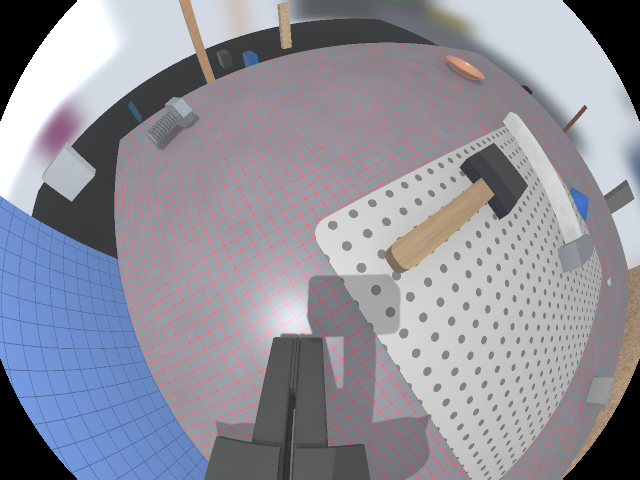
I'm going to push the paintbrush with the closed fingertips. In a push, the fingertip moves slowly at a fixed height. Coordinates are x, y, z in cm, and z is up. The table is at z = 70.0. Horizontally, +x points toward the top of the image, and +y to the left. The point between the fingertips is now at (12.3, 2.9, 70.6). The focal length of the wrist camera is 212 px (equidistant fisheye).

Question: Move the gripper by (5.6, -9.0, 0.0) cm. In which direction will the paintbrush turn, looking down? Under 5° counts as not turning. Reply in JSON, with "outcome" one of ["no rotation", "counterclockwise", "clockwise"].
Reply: {"outcome": "no rotation"}

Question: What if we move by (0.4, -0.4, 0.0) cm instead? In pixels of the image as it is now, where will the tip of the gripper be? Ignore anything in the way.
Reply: (305, 342)
